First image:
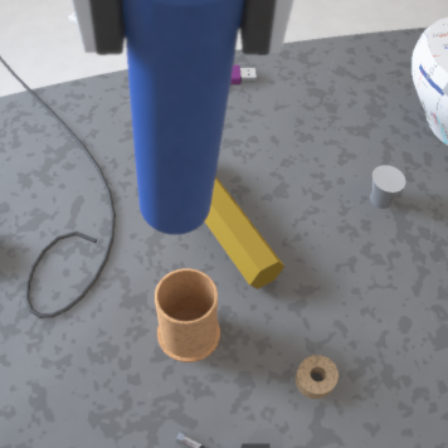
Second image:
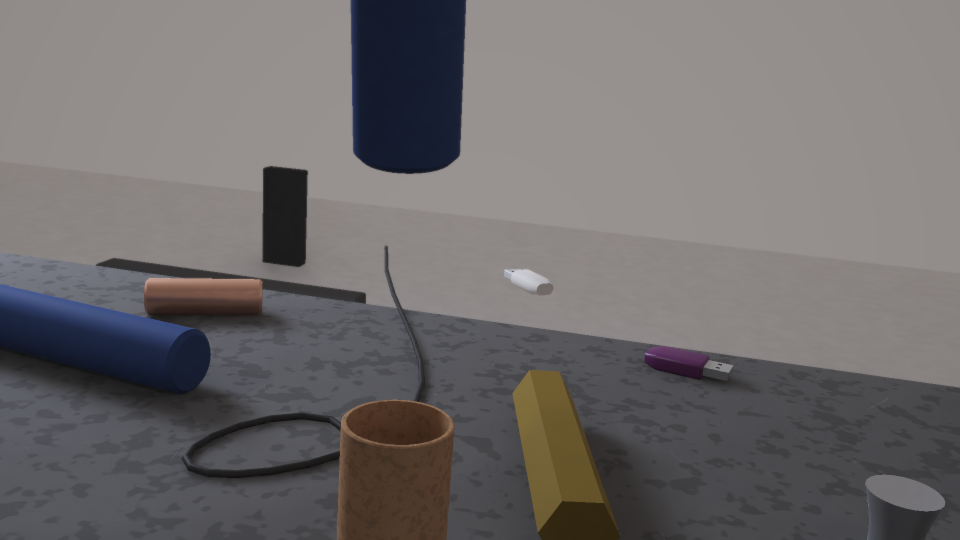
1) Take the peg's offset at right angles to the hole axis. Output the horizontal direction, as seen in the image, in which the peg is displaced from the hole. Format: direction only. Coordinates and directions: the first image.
left
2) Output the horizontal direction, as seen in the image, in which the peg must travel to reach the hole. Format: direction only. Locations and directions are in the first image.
right
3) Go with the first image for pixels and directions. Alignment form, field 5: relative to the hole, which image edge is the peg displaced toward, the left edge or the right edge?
Left edge
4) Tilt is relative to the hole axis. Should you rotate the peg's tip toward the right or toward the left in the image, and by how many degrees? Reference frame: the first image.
Toward the right, 3°
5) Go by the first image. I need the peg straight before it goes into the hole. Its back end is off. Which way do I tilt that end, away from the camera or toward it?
Away from the camera.
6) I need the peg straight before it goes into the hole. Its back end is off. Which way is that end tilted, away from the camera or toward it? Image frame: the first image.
Toward the camera.
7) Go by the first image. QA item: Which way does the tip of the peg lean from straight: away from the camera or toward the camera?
The tip leans 11° away from the camera.
